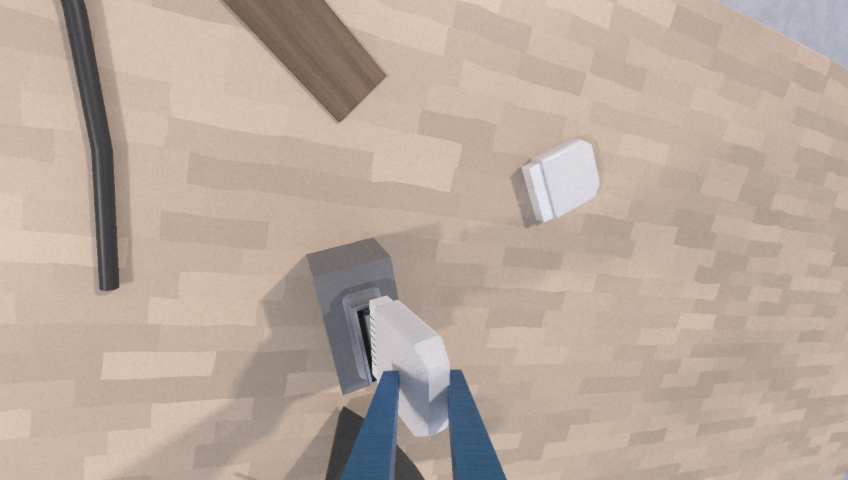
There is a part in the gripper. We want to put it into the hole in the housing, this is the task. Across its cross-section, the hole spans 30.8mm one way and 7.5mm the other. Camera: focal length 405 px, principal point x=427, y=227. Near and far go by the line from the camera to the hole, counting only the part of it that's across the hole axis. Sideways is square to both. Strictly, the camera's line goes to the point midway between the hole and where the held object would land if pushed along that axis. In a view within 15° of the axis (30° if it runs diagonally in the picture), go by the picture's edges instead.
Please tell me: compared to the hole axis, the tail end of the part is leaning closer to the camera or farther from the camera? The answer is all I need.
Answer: Farther

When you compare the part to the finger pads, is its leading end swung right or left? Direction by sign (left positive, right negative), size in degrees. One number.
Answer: 32

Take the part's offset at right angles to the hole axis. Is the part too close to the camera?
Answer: Yes.

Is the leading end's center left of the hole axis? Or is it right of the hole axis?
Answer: Right

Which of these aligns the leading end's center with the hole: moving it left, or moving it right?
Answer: Left

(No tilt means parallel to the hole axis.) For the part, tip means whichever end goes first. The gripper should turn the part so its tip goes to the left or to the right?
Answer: So the tip goes to the right.

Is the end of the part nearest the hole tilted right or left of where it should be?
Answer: left

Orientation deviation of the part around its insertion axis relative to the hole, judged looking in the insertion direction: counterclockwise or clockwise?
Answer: clockwise
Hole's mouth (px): x=374, y=344
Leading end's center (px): x=379, y=335
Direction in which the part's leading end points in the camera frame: [-0.54, -0.27, 0.80]
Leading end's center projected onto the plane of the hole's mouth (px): x=376, y=329
